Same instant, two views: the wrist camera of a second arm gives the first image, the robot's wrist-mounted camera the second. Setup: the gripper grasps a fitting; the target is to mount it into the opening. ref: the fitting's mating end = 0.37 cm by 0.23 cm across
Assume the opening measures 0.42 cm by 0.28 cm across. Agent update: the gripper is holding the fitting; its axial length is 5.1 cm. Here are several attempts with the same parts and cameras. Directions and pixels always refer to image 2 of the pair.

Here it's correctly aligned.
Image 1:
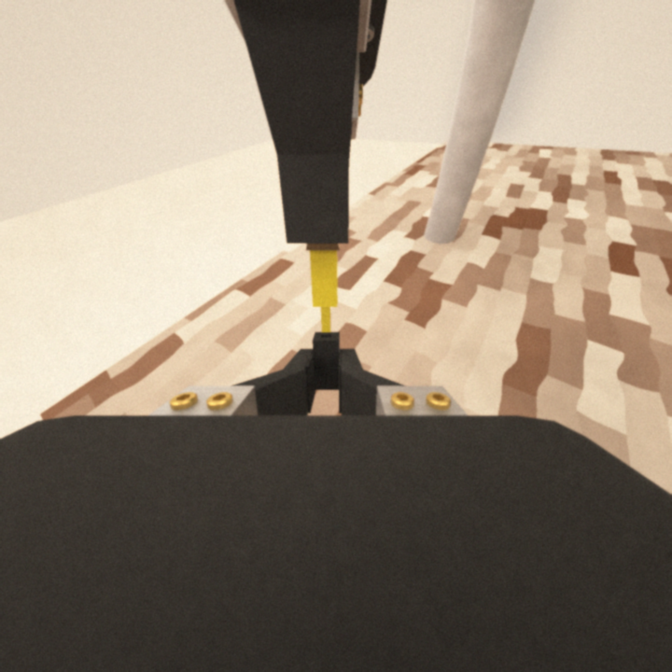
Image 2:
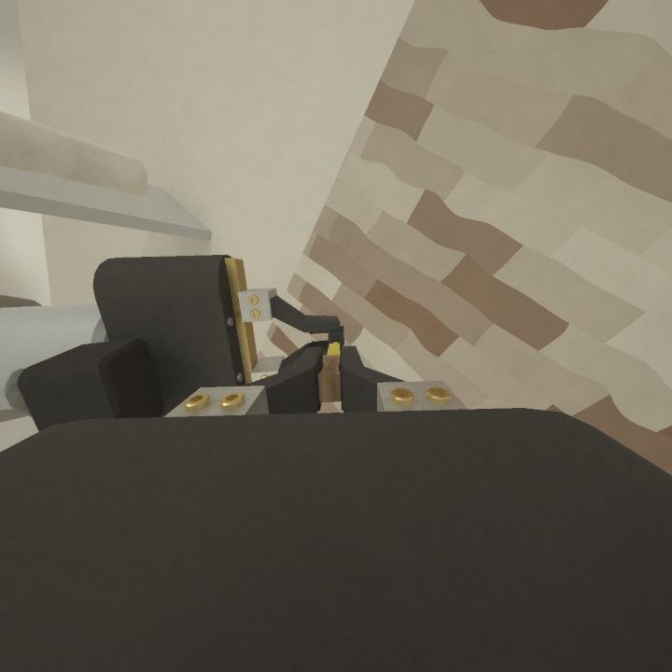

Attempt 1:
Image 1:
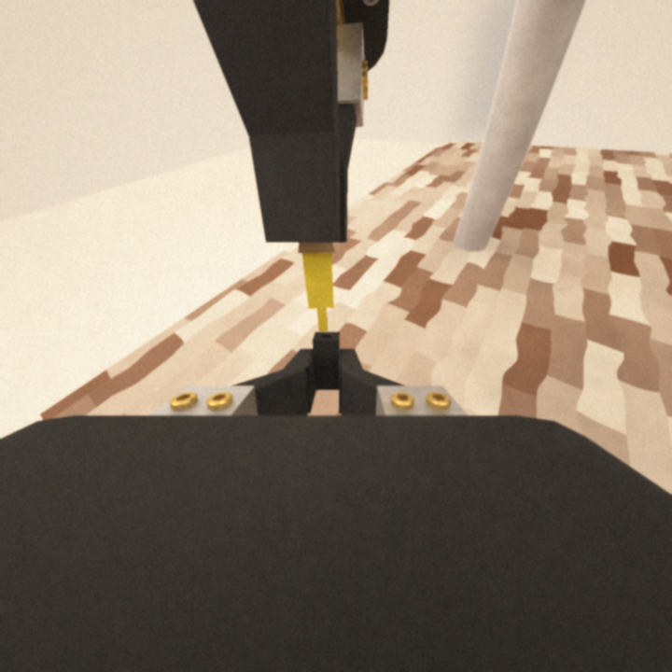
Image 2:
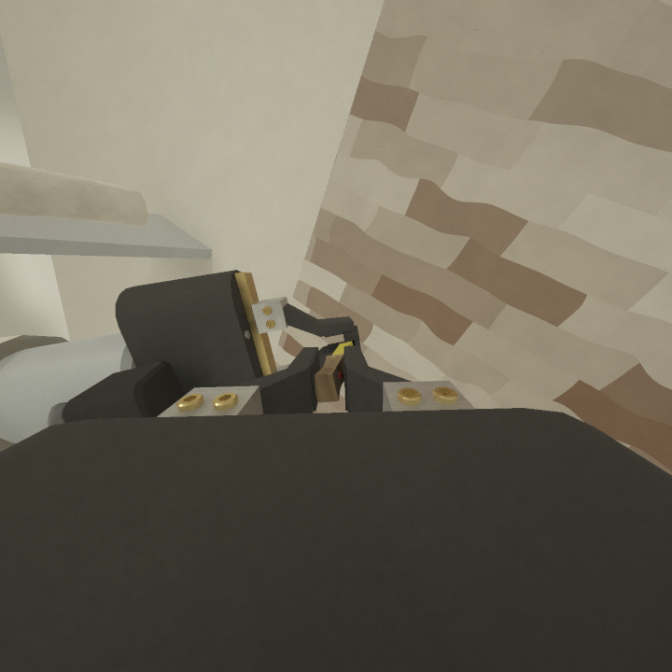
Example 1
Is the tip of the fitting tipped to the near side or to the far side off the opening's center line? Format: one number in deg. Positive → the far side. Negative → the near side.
0
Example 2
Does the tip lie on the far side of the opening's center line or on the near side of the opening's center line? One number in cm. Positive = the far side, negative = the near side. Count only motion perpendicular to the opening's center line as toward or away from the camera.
-0.10
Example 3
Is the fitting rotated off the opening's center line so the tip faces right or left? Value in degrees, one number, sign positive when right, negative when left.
12
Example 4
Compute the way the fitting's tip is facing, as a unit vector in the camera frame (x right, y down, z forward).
[0.22, -0.28, 0.93]

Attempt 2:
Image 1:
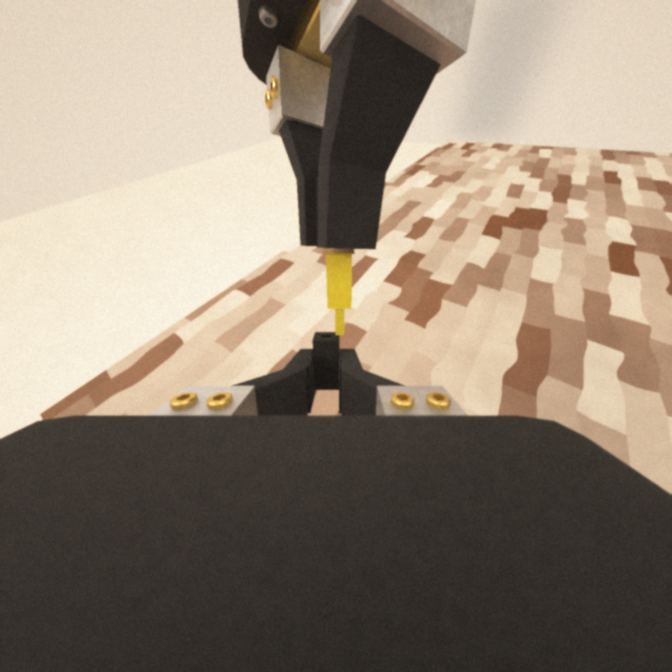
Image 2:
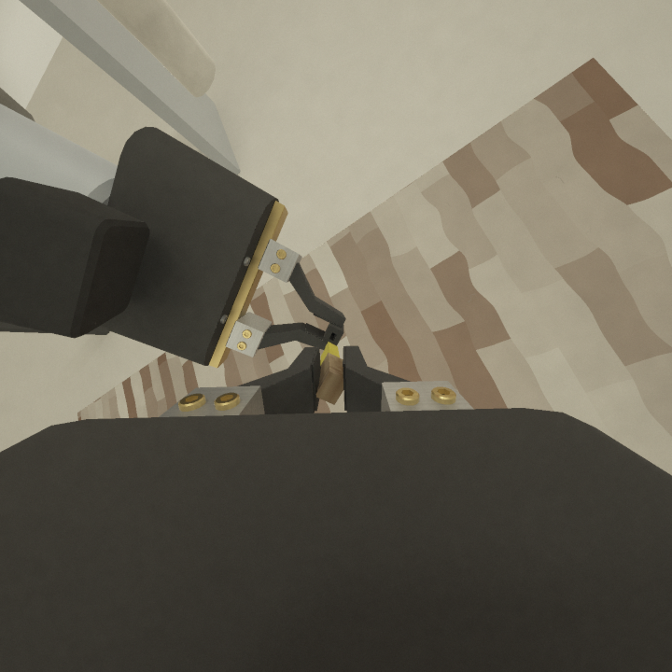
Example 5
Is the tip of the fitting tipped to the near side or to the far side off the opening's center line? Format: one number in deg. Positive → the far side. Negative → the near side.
-1
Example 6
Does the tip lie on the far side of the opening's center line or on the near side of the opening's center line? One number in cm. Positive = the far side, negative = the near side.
0.53
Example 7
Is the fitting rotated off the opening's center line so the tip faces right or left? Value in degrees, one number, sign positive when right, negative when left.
-5
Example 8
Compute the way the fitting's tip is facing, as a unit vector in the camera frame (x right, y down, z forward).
[-0.10, -0.27, 0.96]
